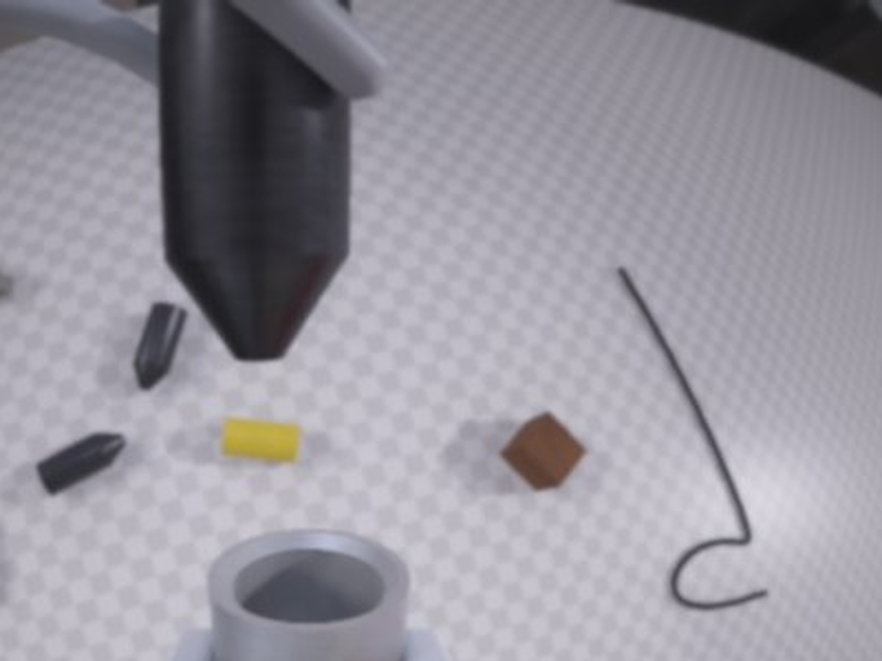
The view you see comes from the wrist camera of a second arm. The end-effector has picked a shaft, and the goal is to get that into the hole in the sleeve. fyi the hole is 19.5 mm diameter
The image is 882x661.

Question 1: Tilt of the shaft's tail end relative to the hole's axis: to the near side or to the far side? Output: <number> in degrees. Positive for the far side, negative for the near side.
0
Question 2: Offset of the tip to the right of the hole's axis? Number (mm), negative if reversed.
-5
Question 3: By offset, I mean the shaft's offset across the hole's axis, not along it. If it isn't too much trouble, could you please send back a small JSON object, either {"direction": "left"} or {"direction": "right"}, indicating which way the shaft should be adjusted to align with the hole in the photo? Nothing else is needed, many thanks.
{"direction": "right"}
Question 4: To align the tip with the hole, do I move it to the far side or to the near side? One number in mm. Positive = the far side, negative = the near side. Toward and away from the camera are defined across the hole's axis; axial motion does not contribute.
1
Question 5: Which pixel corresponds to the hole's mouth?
(308, 572)
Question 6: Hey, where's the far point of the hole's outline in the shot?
(305, 538)
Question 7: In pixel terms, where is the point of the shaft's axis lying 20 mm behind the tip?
(255, 174)
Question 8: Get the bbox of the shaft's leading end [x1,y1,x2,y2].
[233, 353, 284, 362]
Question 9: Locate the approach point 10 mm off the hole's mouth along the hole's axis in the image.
(308, 499)
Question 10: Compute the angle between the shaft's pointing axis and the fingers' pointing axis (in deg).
53
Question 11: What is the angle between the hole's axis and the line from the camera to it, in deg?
60
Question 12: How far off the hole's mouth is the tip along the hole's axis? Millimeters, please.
27 mm
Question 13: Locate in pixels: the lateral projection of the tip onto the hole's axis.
(308, 355)
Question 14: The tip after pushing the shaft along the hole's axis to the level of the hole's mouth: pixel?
(266, 576)
